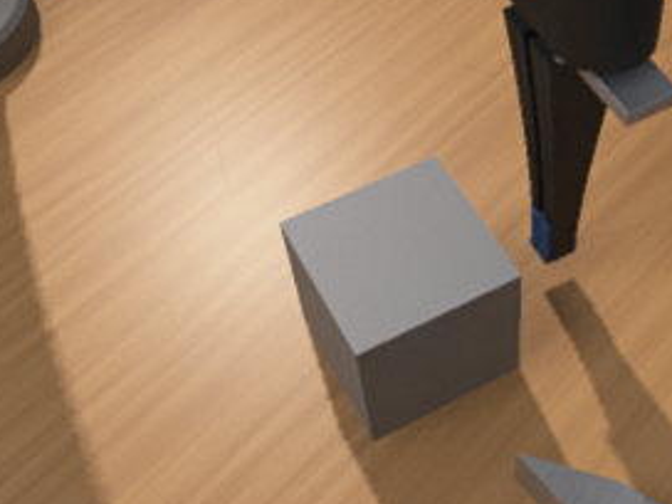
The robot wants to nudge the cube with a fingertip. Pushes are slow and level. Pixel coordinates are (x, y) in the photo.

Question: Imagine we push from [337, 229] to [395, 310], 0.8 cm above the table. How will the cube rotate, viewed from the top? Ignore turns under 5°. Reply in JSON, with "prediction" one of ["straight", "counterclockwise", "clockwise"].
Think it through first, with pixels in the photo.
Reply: In the photo, it goes mostly down.
The center of mass is at [404, 298]. Projected to the push's height, it's at [408, 330].
The push's line passes through the center of mass.
Pushing down, through the center of mass, slides it with almost no turn.
Answer: {"prediction": "straight"}
